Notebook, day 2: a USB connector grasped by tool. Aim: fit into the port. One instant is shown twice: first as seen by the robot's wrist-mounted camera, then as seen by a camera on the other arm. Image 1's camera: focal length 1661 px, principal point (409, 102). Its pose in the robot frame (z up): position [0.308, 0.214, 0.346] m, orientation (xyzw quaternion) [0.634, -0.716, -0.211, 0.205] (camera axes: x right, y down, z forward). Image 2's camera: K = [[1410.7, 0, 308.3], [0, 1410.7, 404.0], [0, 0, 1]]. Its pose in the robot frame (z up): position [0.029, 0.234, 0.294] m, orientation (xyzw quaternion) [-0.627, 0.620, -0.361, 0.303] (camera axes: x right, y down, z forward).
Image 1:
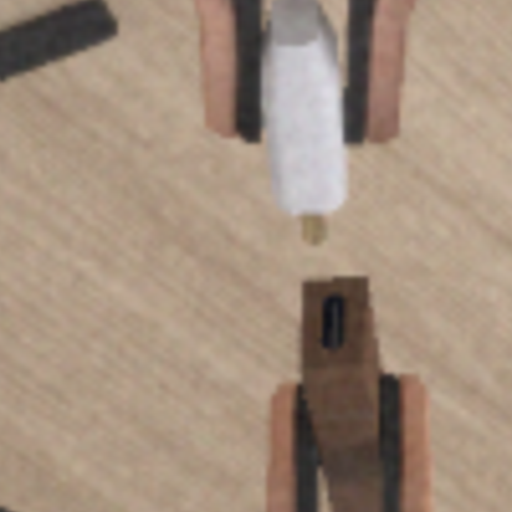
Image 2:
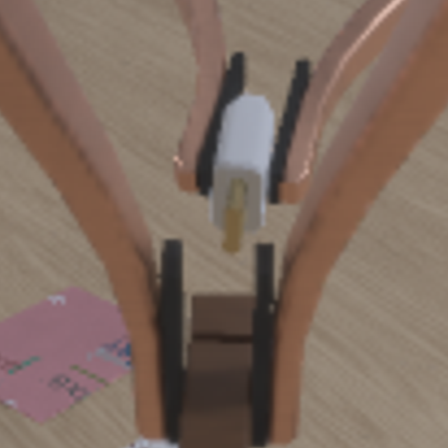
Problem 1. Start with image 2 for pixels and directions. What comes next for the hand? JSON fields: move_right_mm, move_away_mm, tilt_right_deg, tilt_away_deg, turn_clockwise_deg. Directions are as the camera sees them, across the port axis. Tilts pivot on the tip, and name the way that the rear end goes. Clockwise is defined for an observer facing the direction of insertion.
{"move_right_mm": -0.4, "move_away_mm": 2.5, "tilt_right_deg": -4, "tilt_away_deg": 4, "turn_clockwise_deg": 2}
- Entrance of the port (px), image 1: (334, 321)
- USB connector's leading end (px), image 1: (314, 217)
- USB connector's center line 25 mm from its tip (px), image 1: (297, 45)
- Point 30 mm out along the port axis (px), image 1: (297, 130)
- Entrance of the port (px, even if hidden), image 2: (223, 336)
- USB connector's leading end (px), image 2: (232, 231)
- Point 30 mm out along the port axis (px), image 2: (231, 205)
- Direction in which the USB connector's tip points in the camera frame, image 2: [-0.07, 0.70, -0.71]
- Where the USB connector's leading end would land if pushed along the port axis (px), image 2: (227, 320)
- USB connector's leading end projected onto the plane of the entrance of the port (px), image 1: (337, 337)
